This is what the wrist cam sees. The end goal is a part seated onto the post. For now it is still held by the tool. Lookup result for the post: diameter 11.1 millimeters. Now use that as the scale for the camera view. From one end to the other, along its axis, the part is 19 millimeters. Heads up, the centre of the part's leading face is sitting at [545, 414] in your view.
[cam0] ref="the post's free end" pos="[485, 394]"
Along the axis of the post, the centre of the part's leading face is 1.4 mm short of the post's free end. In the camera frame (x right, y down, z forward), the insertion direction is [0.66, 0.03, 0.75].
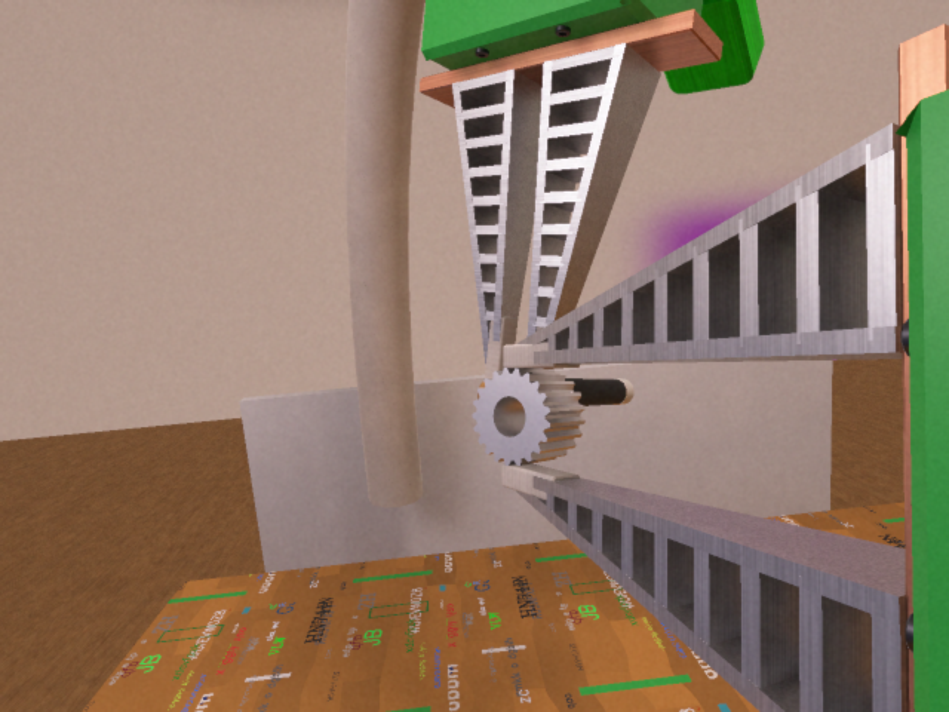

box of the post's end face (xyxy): [478, 384, 494, 405]
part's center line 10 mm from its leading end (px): [527, 415]
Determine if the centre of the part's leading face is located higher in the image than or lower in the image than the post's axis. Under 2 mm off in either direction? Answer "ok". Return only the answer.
lower
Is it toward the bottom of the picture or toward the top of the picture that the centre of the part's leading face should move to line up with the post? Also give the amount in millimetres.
7 mm up
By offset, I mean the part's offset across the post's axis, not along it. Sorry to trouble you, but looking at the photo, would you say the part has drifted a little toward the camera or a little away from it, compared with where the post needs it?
toward
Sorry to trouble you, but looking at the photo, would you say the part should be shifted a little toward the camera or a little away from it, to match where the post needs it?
away
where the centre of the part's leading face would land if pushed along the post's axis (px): [548, 413]
